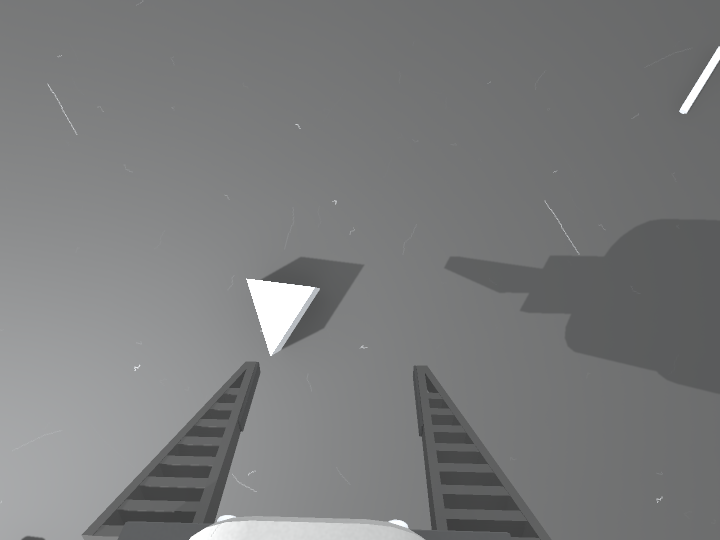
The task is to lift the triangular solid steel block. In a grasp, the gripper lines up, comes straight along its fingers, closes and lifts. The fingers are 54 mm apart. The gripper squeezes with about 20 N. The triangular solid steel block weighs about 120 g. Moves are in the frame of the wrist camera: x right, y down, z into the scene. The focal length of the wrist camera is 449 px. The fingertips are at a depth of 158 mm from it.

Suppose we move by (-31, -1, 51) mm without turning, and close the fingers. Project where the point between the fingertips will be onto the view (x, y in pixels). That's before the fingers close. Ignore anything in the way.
(275, 342)

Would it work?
No

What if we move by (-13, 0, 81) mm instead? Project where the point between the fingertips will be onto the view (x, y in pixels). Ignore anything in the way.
(319, 335)

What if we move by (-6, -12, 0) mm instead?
(320, 334)

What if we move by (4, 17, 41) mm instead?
(349, 387)
